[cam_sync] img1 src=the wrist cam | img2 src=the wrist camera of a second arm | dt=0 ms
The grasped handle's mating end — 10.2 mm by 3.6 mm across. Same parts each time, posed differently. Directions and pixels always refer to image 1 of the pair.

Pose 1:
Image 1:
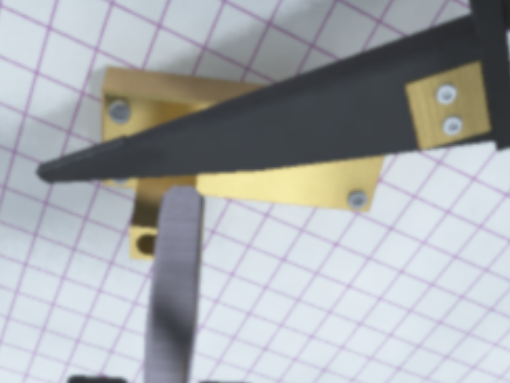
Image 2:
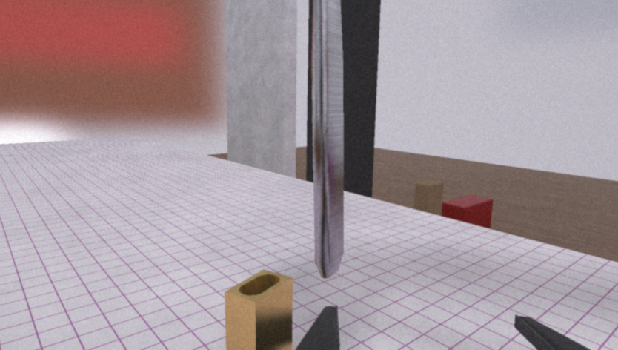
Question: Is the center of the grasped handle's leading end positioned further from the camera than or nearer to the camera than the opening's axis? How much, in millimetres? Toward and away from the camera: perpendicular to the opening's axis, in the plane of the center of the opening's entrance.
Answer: 23.8 mm nearer
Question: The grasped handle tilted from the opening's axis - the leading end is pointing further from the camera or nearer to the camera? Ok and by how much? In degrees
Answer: 3° nearer
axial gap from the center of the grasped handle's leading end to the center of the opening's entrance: 11.0 mm

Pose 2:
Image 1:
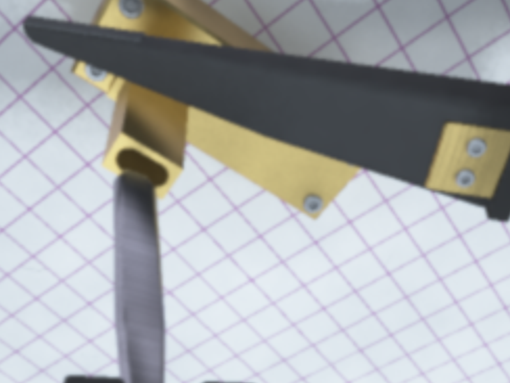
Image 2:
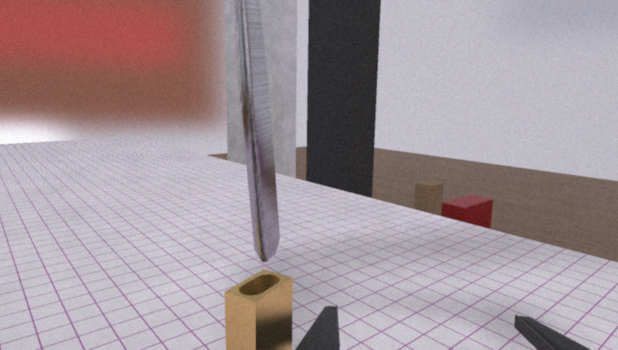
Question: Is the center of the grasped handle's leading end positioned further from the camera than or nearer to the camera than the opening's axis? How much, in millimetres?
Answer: 2.0 mm nearer
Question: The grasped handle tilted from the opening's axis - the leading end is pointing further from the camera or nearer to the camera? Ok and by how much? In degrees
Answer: 2° nearer
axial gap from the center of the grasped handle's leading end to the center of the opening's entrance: 7.5 mm

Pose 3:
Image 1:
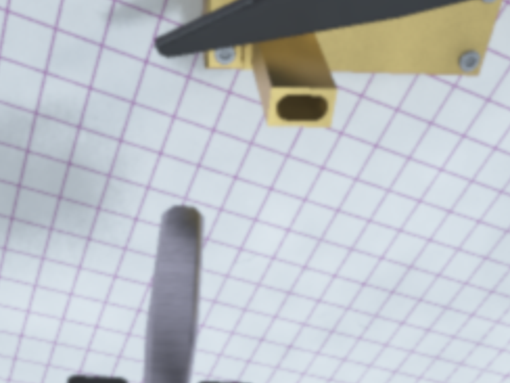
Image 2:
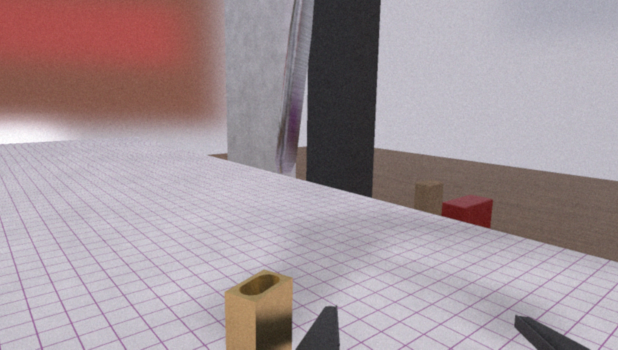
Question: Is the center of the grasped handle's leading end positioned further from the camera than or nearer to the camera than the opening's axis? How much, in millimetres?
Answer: 4.8 mm further
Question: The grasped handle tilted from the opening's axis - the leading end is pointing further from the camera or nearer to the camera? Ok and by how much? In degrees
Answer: 5° further
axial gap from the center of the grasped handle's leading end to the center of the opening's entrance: 24.4 mm

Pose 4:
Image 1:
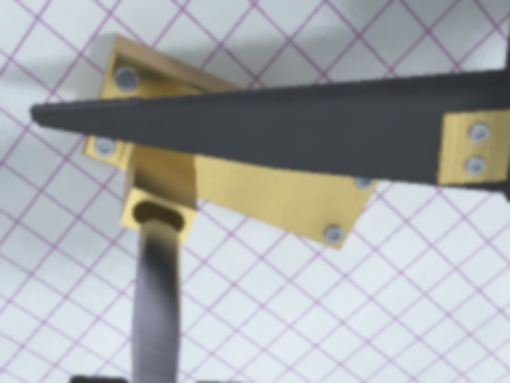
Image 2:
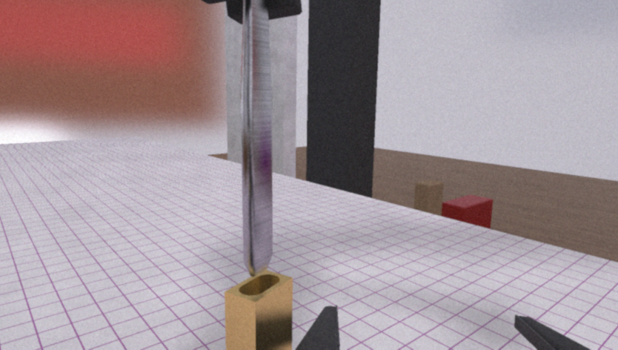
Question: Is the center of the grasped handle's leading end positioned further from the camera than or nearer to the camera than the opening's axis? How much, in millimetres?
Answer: 0.2 mm further
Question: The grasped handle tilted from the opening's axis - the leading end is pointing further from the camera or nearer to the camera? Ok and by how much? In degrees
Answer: 0°
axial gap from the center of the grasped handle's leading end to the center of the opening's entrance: 3.7 mm

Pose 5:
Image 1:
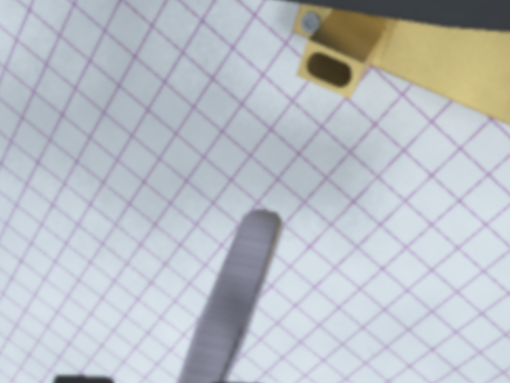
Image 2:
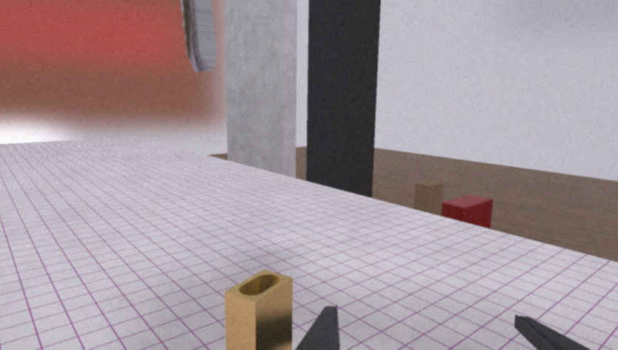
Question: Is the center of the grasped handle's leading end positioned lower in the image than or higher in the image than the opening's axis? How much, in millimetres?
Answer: 15.0 mm lower
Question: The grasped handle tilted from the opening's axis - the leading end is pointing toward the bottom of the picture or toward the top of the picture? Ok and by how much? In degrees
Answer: 2° up
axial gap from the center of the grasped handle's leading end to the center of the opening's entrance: 55.7 mm

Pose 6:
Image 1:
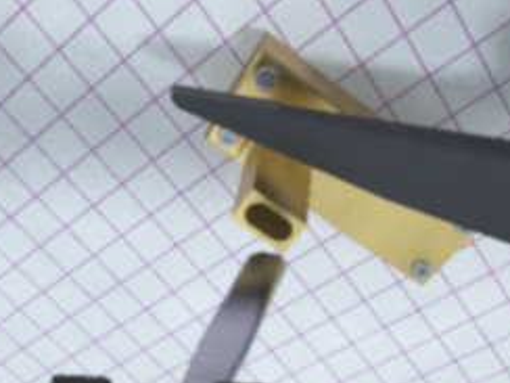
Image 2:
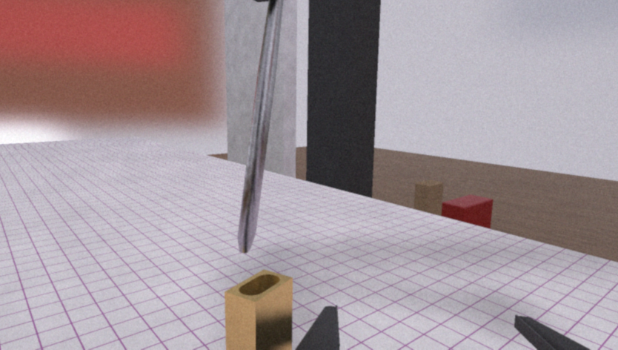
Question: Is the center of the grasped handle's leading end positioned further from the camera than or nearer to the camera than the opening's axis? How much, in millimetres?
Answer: 3.6 mm further
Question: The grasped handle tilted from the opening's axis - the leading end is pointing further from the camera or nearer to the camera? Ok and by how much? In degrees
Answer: 6° further
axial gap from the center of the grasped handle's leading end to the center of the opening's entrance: 10.2 mm
